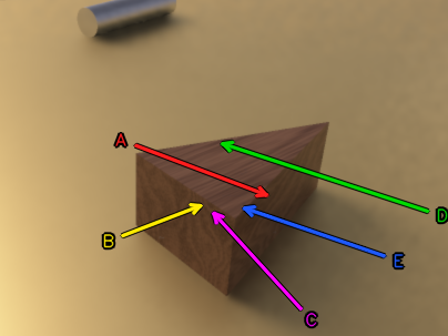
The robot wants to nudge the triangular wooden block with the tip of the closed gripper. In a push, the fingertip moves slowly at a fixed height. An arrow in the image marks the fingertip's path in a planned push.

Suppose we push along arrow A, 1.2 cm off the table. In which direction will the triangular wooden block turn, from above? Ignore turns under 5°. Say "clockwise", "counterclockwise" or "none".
clockwise
